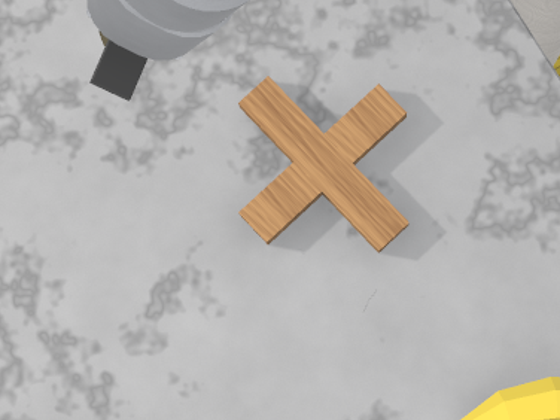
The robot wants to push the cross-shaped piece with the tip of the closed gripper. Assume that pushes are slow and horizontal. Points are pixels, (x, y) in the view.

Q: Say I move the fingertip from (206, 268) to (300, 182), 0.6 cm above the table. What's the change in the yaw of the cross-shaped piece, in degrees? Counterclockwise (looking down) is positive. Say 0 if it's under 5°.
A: 0
